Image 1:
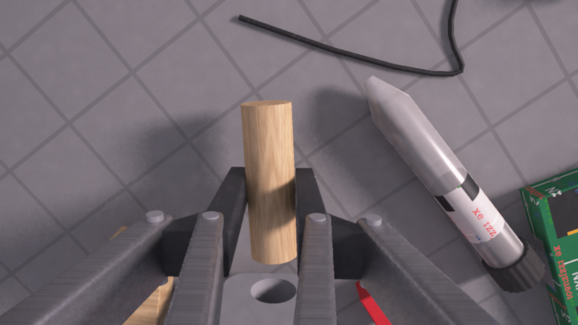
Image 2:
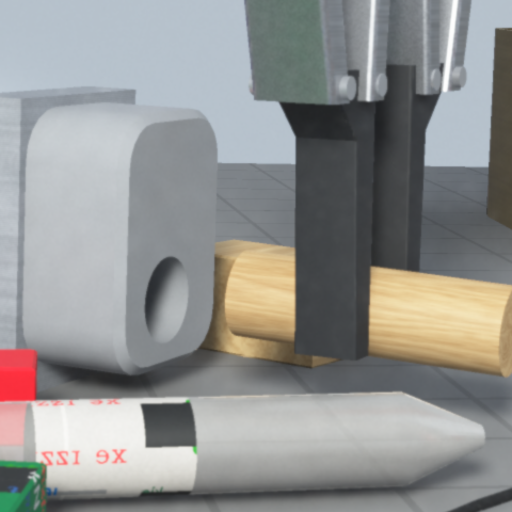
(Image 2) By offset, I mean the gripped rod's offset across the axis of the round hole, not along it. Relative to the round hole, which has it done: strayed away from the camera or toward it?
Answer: toward
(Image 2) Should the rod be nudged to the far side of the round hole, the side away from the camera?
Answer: Yes
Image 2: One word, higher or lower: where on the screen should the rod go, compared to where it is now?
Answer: lower
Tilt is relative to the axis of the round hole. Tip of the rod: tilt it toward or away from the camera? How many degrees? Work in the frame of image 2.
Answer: Away, 4°
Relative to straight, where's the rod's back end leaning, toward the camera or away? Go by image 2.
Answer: It's leaning away from the camera.
